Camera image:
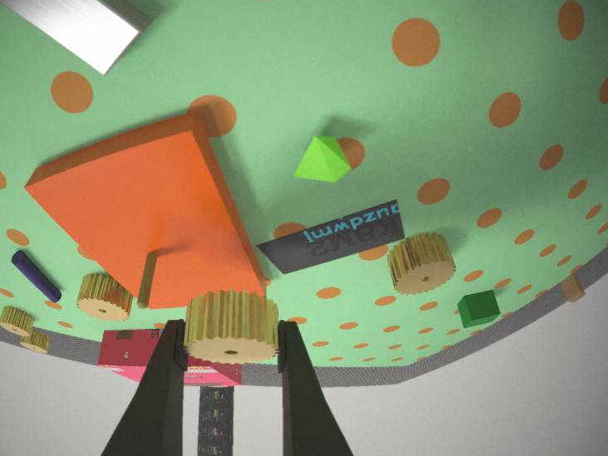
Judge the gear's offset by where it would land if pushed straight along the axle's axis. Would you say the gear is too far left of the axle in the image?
No
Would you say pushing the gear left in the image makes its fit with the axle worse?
No
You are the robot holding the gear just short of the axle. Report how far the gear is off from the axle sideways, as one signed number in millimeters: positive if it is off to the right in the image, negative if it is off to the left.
+38.3 mm
